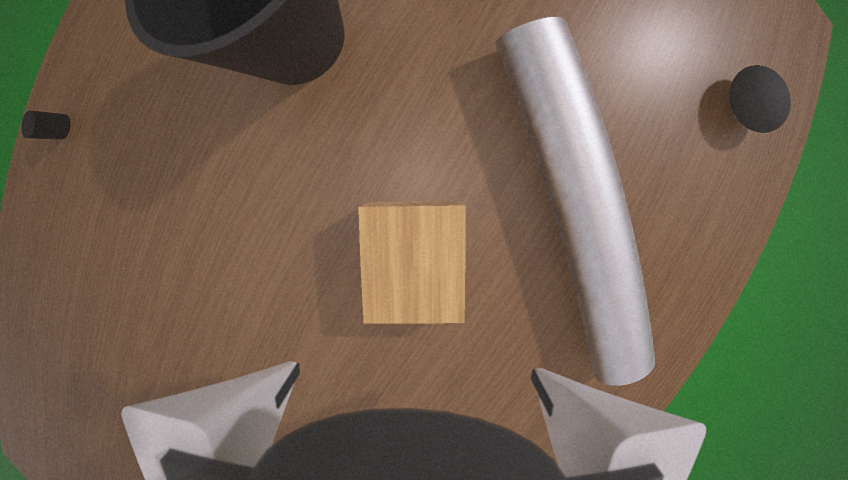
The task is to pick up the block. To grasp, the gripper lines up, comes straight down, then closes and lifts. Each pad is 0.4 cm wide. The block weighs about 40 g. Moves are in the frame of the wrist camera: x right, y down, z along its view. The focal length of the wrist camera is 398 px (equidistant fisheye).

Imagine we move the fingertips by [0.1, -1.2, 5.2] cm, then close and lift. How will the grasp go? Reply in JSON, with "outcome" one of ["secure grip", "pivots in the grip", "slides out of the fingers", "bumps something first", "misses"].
{"outcome": "secure grip"}

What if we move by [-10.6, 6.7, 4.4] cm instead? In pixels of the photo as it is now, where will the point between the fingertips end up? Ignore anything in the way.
[221, 451]

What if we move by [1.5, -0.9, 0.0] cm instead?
[459, 348]

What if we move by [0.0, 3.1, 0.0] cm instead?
[415, 452]

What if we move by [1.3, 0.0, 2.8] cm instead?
[449, 352]

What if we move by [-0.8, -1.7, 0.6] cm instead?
[391, 324]

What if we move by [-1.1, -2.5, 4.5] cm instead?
[393, 287]
